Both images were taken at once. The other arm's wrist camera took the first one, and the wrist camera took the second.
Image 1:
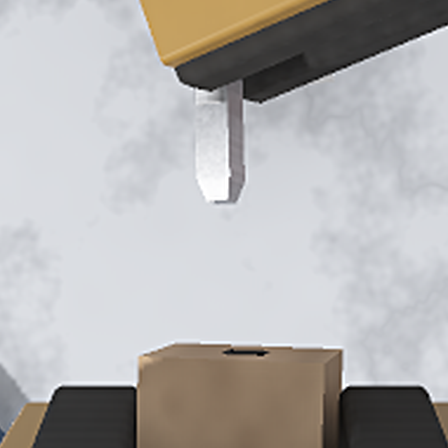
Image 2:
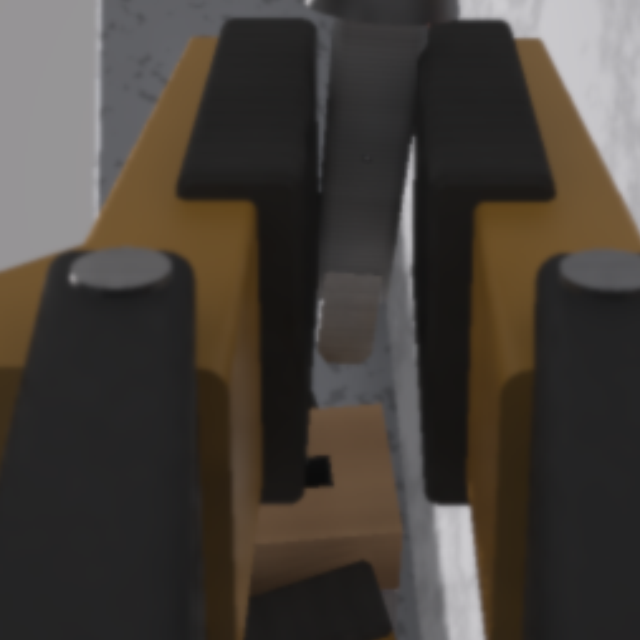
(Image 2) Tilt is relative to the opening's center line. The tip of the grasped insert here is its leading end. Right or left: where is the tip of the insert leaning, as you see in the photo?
left
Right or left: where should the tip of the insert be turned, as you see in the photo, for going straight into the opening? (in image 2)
right
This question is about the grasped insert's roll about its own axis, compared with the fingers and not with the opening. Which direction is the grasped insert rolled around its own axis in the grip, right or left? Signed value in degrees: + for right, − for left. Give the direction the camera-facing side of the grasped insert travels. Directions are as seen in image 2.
0
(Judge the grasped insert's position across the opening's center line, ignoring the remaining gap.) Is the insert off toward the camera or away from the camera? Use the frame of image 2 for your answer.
away from the camera
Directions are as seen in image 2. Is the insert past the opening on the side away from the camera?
Yes
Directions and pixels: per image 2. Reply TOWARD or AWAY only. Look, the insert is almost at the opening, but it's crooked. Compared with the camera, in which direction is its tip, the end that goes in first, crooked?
TOWARD
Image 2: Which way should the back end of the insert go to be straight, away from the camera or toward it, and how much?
Toward the camera, 4 degrees.
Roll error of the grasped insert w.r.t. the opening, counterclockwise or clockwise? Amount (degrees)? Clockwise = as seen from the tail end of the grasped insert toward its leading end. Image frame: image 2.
Clockwise, 7°
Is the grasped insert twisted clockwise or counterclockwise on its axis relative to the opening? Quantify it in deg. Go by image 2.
Clockwise, 7°
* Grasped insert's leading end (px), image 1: (221, 202)
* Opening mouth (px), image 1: (246, 352)
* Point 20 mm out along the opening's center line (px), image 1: (253, 72)
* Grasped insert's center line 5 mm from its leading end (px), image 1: (219, 134)
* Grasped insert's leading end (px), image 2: (342, 357)
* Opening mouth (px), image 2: (301, 472)
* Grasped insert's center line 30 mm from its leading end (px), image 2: (379, 41)
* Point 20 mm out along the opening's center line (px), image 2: (301, 306)
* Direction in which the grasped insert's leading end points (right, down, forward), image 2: [-0.09, 0.78, 0.62]
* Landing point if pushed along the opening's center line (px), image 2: (340, 443)
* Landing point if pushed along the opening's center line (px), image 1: (218, 347)
